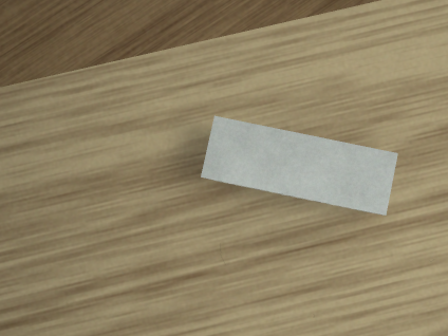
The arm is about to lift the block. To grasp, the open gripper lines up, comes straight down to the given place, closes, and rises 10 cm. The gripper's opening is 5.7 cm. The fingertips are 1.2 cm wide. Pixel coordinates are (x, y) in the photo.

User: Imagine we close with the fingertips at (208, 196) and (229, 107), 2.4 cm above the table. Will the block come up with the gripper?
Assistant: Yes.
